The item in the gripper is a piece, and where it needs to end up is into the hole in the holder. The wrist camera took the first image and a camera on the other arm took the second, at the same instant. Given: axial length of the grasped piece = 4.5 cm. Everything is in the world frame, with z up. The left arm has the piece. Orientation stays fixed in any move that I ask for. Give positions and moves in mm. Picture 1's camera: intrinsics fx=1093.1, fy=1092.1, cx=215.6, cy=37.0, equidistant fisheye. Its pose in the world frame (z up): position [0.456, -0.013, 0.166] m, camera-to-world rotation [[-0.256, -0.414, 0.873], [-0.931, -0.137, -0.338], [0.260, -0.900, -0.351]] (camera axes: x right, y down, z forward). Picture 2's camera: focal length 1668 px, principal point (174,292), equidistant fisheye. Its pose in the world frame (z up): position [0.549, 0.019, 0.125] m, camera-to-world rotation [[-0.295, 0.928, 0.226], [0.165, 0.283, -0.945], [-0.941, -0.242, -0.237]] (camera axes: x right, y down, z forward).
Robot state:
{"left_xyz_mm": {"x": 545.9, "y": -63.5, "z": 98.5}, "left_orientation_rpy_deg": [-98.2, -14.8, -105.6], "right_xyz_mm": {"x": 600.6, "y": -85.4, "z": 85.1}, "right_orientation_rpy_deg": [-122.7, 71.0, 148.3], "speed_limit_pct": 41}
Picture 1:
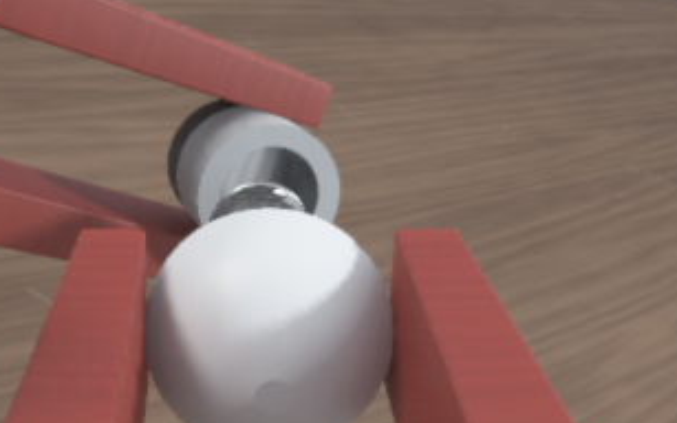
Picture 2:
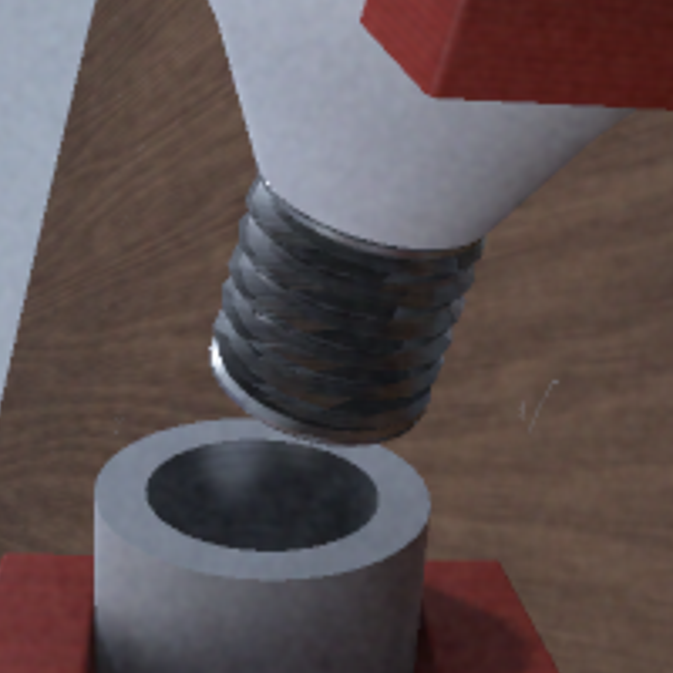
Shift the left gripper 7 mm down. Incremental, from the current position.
{"x": 0.0, "y": 0.0, "z": -7.0}

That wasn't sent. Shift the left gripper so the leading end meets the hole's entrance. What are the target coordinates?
{"x": 555.4, "y": -68.5, "z": 97.7}
